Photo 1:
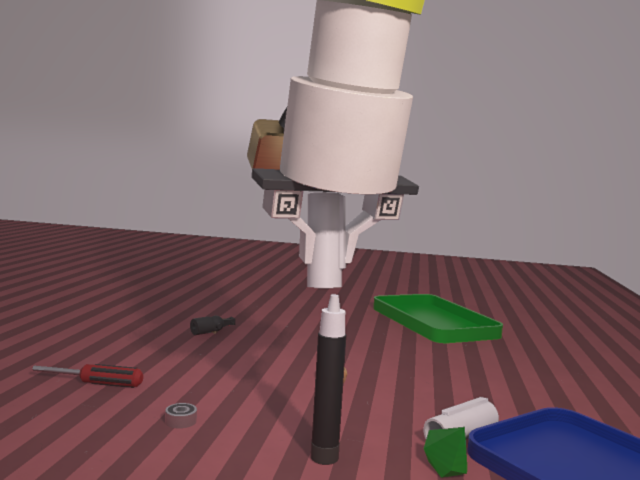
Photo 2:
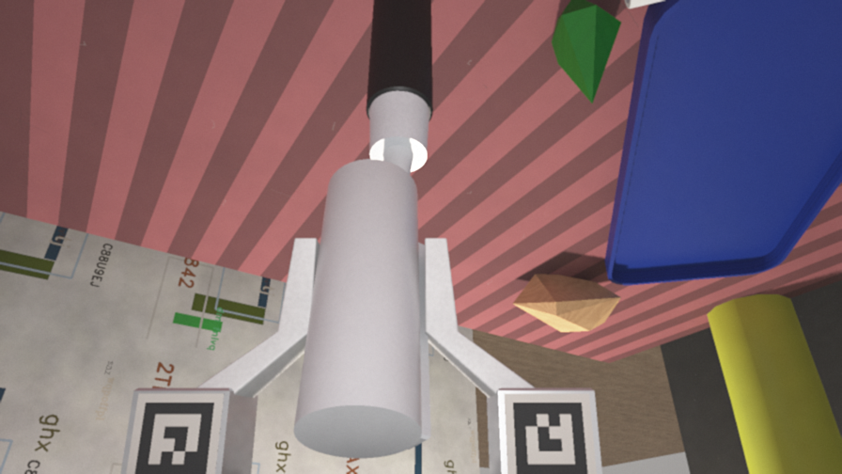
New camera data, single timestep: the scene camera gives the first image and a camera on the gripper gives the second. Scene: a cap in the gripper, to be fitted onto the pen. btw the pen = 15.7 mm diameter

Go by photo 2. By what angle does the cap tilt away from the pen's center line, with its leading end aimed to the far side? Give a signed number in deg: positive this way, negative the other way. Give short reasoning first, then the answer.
If it were straight, the cap would be seen about 54° from end-on
It's seen about 43° from end-on
Its rear end leans 54 - 43 = 11° to the near side, so its leading end points to the far side
Answer: 11
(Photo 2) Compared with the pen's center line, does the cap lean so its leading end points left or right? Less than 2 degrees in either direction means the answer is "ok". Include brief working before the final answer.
Leading end at (372, 193)
50 mm back along its center line: (360, 395)
If it were straight, that would be at (360, 415)
The difference has a component of 0.5 px right
At about 5.71 px/mm, that's 0.5 / 5.71 = 0.1 mm
Its rear end leans asin(0.1 / 50) = 0° that way
Answer: ok
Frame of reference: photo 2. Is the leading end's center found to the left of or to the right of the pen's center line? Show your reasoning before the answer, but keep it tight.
Leading end at (372, 193), pen at (397, 186)
Gap along the axis ≈ 4.4 mm
Pushed straight on, it lands at (373, 177)
Its miss has a component of 24.2 px left
Scale that way ≈ 4.23 px/mm
Offset = 24.2 / 4.23 = 5.7 mm
Answer: Left
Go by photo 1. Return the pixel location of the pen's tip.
(334, 295)
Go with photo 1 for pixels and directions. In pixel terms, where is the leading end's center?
(324, 287)
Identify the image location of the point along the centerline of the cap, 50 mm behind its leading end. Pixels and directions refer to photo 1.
(324, 205)
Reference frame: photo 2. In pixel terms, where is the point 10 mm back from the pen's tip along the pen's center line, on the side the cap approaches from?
(396, 221)
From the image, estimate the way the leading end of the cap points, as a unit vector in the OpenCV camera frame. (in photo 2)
[-0.02, -0.74, 0.68]
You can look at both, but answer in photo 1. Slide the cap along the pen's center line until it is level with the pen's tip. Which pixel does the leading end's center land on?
(324, 294)
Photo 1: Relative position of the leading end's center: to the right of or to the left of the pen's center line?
Left
